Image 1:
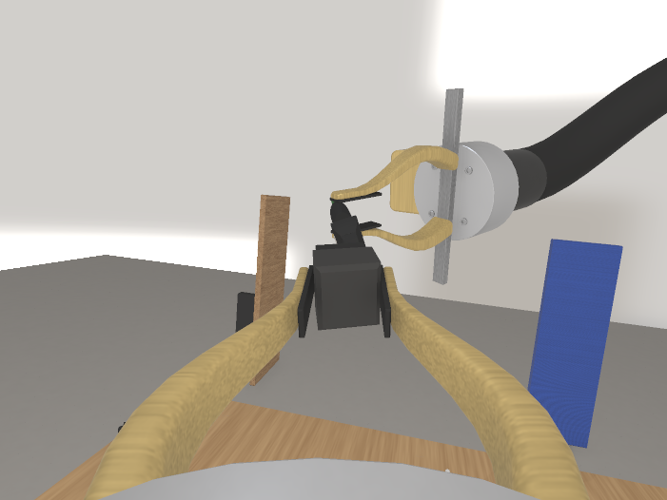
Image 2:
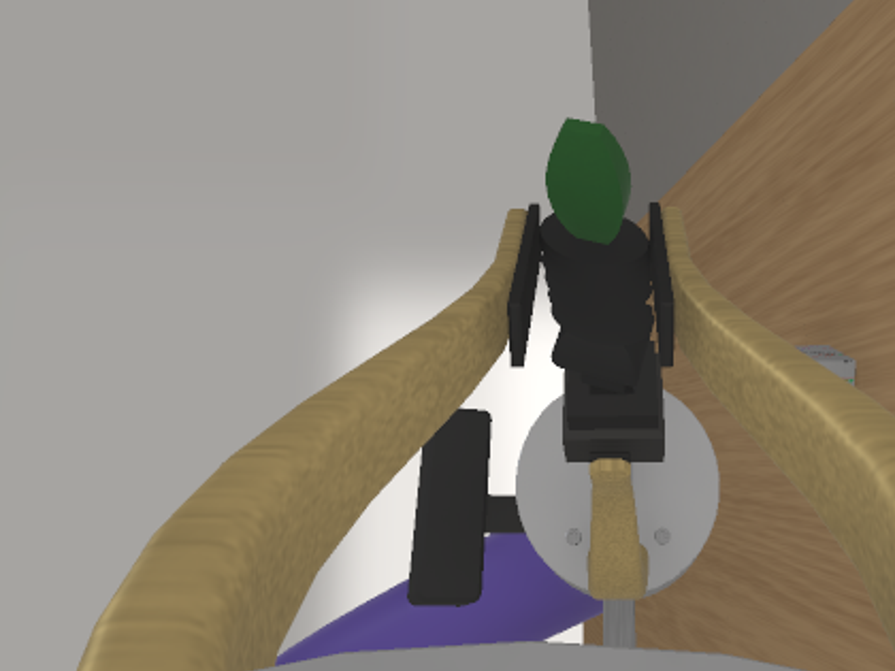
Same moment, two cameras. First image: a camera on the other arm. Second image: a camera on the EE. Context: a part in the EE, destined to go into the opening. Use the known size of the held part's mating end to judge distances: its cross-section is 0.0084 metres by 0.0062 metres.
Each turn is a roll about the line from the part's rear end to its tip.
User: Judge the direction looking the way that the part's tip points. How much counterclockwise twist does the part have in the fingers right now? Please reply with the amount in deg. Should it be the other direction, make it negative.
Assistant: -16
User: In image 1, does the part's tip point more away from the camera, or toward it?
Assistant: Toward
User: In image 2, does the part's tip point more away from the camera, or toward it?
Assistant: Away
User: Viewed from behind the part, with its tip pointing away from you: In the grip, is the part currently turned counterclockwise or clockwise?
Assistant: Clockwise
